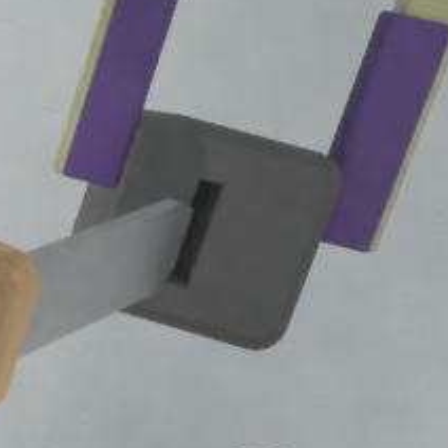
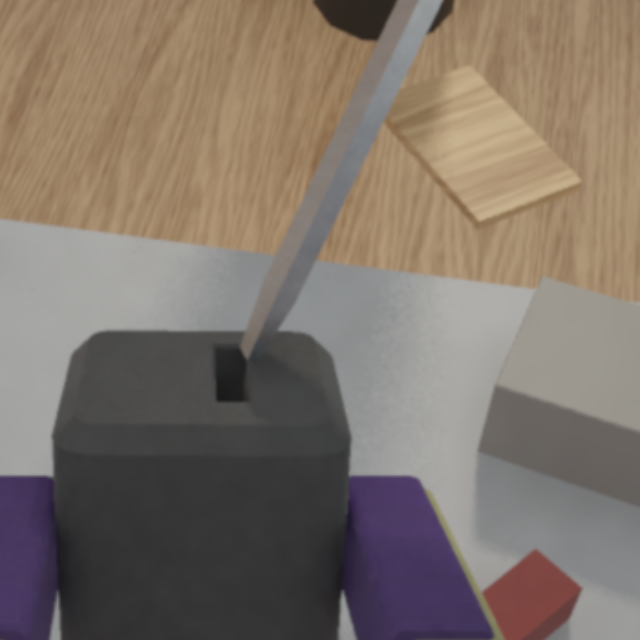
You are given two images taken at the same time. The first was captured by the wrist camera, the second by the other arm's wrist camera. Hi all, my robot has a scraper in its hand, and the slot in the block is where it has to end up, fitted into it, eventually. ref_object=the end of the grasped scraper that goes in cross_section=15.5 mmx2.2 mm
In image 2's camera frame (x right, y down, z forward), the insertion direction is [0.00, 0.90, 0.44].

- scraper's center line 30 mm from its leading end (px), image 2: [367, 107]
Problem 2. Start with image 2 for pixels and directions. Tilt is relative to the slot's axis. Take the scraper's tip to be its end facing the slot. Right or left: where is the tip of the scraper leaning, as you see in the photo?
left
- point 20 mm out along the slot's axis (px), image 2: [235, 197]
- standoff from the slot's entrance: 1 mm
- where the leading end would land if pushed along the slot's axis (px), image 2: [247, 367]
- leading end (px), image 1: [180, 238]
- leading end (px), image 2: [247, 355]
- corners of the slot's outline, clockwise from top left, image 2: [214, 344], [245, 344], [249, 400], [215, 400]
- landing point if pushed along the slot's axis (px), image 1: [179, 237]
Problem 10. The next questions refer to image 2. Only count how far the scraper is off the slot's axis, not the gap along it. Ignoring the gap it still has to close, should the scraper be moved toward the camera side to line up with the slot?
Yes
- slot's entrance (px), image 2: [231, 371]
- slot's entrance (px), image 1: [193, 233]
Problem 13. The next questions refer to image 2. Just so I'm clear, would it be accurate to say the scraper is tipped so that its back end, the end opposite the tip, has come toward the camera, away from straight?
No
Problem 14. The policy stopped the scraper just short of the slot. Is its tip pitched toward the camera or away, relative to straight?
Its tip is pitched toward the camera.
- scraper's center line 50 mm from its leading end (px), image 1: [36, 300]
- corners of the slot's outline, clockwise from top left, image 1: [200, 179], [223, 185], [186, 286], [164, 280]
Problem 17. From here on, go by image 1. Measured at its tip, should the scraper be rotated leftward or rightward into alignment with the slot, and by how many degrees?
Leftward, 27°
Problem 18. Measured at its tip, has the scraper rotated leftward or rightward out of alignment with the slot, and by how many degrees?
Rightward, 27°
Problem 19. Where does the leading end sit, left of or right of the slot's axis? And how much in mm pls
left, 2 mm
